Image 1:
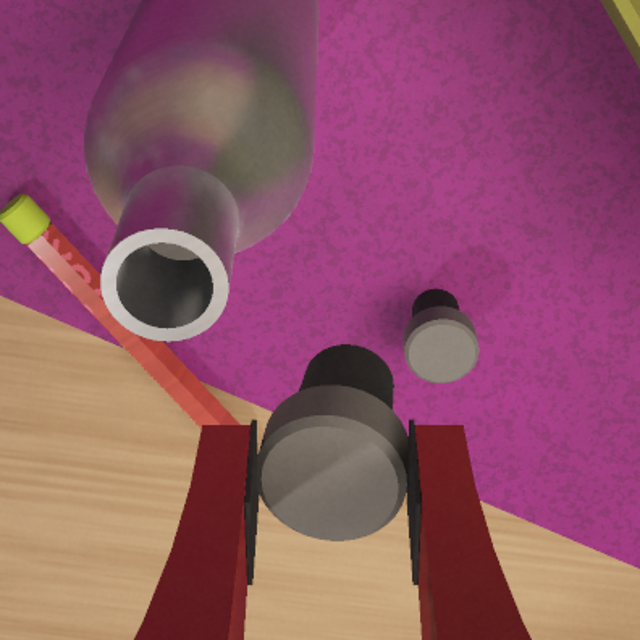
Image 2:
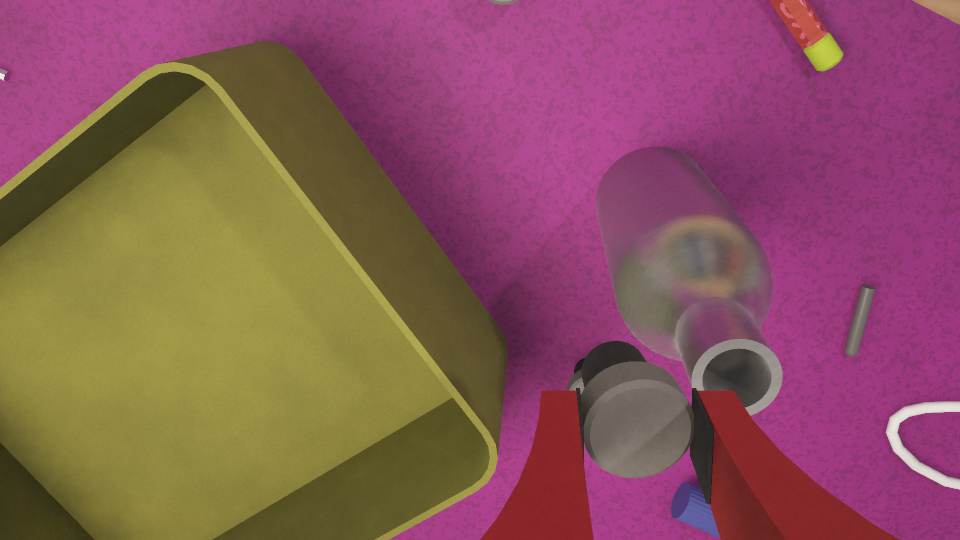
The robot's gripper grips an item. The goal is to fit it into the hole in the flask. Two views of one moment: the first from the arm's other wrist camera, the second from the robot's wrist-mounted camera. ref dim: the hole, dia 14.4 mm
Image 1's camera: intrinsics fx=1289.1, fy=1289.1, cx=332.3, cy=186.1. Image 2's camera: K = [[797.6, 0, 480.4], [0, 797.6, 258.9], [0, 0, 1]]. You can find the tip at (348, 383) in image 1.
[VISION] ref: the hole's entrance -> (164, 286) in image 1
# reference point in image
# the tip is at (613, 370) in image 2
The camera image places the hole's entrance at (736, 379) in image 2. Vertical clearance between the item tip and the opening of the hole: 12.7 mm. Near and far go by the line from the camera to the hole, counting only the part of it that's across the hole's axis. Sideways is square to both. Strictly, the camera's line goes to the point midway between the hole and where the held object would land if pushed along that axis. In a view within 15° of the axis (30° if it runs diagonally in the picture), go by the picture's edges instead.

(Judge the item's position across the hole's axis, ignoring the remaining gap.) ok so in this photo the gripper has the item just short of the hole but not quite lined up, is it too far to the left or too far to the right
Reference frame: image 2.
too far to the left

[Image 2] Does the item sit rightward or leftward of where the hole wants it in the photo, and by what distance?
Leftward, 22.9 mm

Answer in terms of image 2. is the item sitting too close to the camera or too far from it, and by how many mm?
too close to the camera, 16.8 mm

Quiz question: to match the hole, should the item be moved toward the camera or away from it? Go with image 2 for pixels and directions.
Away from it

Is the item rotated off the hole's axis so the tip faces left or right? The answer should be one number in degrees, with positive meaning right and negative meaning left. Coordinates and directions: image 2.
-6

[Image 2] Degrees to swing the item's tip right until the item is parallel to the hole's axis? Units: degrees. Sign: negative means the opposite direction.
6
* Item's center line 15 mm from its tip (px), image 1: (336, 445)
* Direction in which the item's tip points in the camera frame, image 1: [0.12, -0.41, 0.91]
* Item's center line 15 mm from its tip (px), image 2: (630, 408)
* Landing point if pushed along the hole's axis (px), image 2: (608, 342)
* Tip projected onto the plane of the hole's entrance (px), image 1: (347, 337)

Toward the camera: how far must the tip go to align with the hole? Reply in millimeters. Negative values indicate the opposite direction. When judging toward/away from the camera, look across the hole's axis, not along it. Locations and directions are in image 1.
5.4
